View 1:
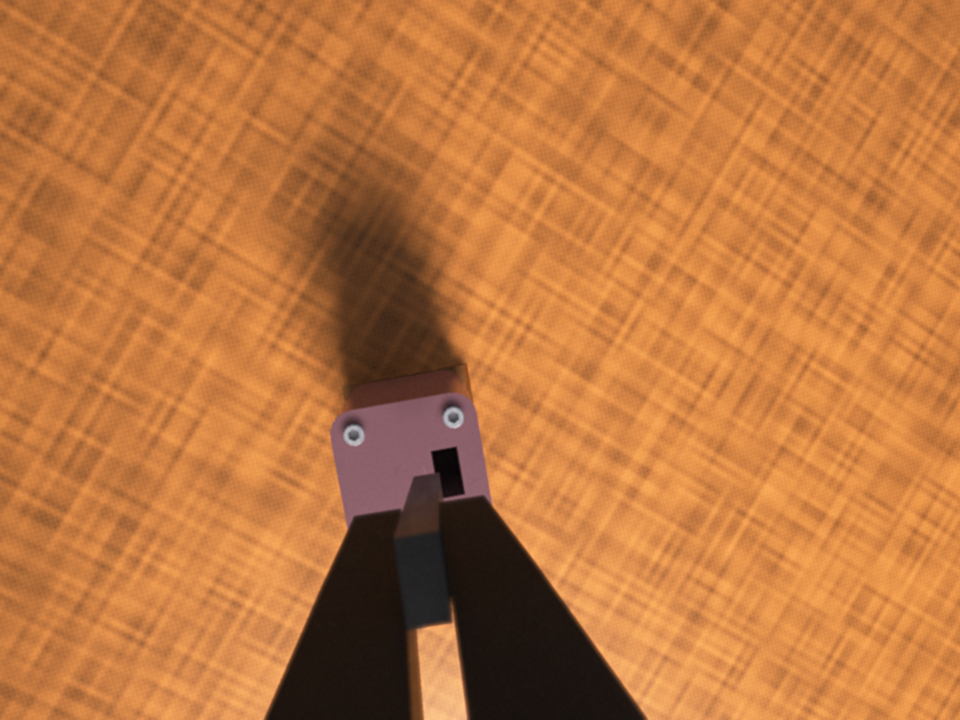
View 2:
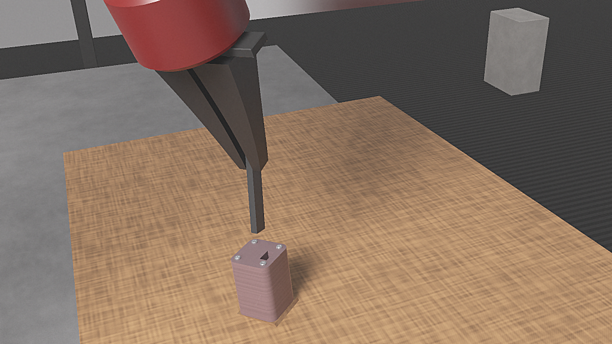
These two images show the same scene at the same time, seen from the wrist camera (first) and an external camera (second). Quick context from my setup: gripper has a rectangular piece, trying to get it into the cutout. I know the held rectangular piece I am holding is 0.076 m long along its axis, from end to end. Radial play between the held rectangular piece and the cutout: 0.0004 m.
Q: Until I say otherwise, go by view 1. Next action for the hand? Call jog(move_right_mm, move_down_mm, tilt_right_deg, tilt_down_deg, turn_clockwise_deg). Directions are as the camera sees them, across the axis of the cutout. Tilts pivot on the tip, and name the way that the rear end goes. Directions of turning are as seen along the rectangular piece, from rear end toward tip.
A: jog(4.5, -0.8, 2, 8, -1)
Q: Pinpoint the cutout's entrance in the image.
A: [448, 472]
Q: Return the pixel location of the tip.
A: [430, 500]
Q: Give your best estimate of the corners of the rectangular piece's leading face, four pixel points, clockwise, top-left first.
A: [413, 476], [439, 472], [446, 523], [421, 528]
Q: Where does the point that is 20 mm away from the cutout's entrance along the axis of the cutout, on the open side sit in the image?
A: [451, 494]
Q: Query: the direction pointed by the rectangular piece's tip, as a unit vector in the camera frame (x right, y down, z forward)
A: [-0.05, 0.05, 1.00]
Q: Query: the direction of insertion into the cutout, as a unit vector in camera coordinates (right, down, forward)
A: [-0.08, -0.09, 0.99]
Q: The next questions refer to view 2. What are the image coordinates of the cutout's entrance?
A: [267, 255]
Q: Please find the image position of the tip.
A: [258, 230]
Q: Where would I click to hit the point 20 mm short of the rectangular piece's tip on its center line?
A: [256, 205]
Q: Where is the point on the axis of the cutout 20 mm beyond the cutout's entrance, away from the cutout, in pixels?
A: [263, 232]
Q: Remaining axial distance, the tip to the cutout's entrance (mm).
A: 21.1 mm
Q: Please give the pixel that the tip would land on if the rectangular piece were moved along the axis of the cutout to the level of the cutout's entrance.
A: [262, 254]
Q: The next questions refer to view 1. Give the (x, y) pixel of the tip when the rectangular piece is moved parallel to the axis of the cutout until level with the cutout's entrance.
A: [428, 476]
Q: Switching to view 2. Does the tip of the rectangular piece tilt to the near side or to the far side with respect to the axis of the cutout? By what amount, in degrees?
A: 7° to the near side
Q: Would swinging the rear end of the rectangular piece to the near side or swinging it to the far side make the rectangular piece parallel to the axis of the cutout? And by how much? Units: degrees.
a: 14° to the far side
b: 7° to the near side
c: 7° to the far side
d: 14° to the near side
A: b
